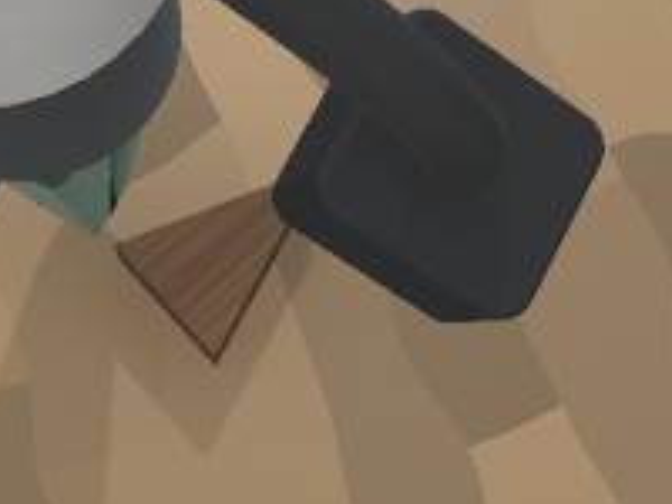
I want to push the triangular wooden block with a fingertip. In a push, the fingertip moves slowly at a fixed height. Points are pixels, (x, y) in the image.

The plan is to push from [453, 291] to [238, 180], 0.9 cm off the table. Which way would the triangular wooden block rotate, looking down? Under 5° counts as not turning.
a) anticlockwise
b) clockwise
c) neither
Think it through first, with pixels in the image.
In the image, it goes mostly left.
The center of mass is at [216, 262].
The push's line passes above the center of mass.
Pushing left, above the center of mass, turns it counterclockwise.
Answer: a
